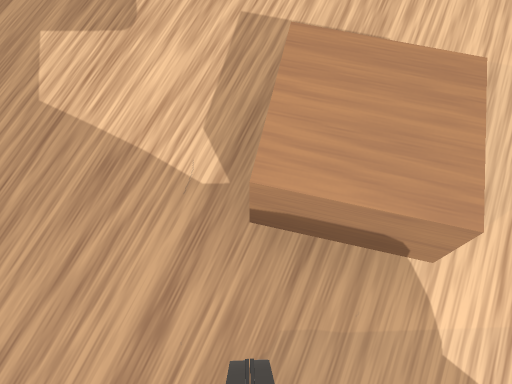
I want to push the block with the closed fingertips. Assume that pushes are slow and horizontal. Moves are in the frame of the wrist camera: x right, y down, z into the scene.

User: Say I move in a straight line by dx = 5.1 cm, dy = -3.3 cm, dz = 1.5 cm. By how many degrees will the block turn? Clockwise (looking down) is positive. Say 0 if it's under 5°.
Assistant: -18

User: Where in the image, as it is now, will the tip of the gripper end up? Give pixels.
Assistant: [441, 220]

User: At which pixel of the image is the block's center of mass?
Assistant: [362, 143]

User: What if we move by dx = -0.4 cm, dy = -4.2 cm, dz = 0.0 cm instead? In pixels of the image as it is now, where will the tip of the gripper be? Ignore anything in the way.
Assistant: [233, 187]

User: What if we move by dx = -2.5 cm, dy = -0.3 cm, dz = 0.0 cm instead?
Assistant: [144, 356]

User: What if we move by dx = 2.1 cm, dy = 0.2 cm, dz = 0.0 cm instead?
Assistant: [337, 375]

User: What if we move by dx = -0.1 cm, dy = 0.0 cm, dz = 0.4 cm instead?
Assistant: [246, 360]

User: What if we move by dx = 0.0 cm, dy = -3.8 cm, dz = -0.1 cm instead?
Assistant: [249, 203]

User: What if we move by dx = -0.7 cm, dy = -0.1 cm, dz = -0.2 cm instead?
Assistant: [220, 368]
